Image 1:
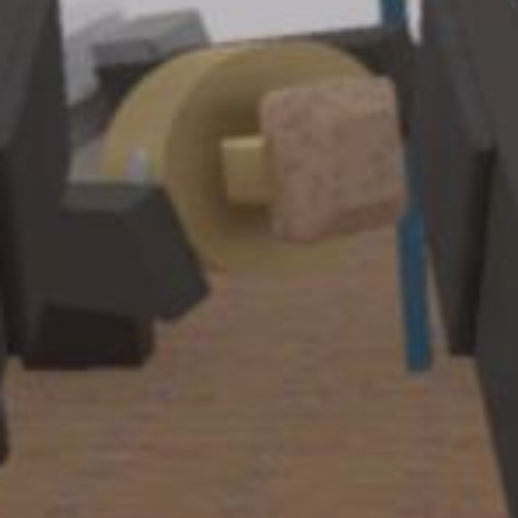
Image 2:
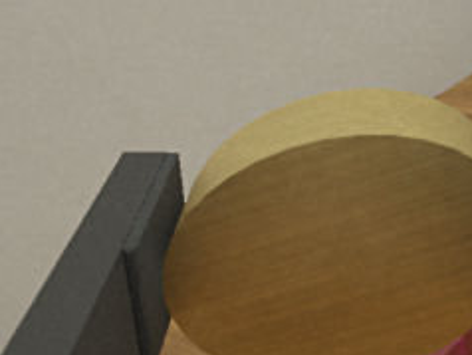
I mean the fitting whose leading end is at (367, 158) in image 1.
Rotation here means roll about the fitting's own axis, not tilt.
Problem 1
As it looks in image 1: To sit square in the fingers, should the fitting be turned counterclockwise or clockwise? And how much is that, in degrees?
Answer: Counterclockwise, 19 deg
